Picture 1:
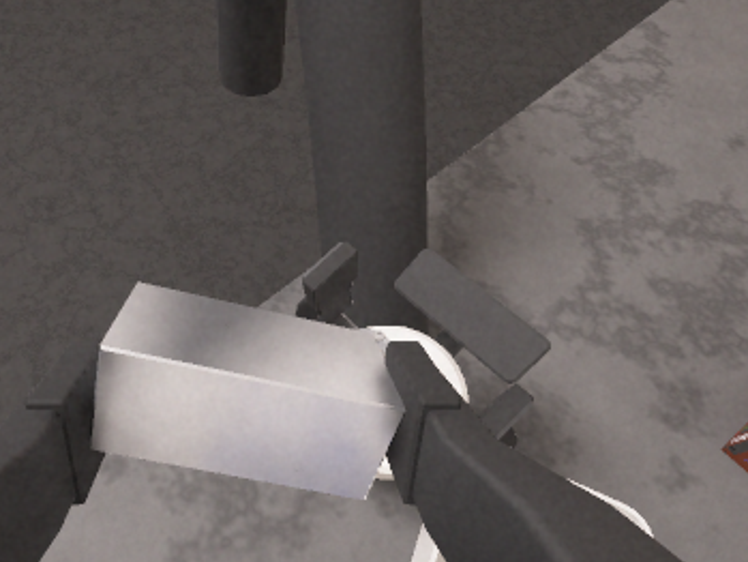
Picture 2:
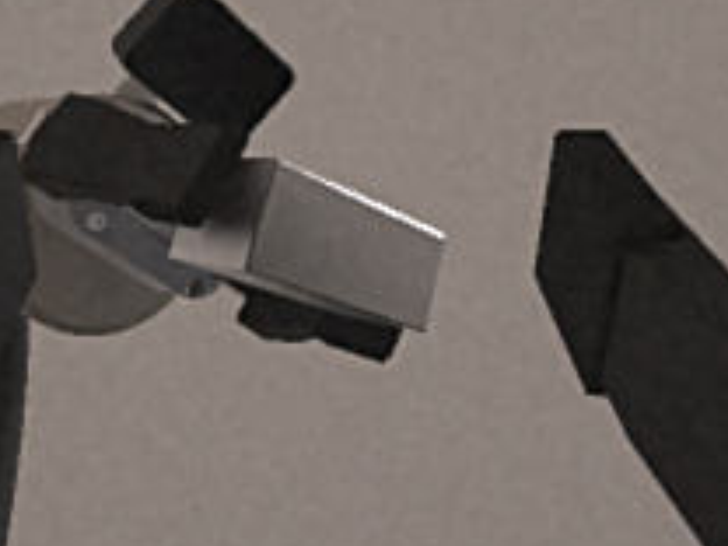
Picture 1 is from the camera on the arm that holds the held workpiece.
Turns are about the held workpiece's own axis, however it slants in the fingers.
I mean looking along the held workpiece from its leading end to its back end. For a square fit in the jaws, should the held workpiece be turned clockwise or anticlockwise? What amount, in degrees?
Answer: clockwise, 13 degrees
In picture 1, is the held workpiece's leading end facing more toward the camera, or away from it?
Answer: away
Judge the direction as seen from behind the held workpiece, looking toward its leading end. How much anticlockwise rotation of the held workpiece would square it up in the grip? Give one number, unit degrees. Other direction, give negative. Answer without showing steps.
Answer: 13
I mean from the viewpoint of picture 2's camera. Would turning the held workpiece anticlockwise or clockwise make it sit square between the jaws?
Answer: clockwise
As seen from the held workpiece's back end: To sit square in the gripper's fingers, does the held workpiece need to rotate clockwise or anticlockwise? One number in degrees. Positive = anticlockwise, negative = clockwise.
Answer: 13
